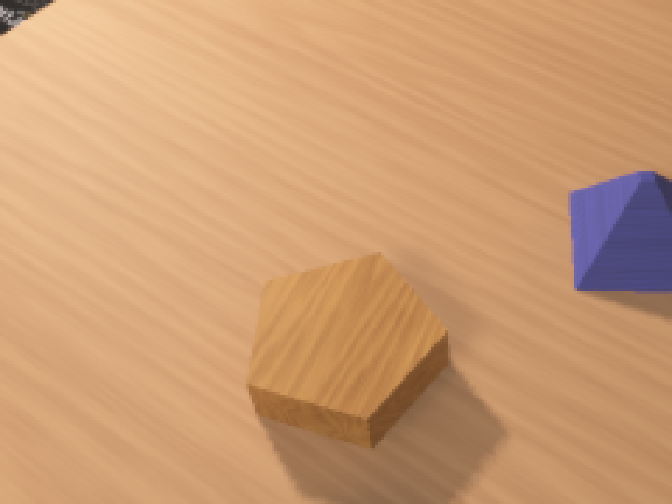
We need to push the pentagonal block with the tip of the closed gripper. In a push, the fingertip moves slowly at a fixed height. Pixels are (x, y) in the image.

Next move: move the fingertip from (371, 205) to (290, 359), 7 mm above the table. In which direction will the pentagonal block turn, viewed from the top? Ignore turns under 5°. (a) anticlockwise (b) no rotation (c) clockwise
a
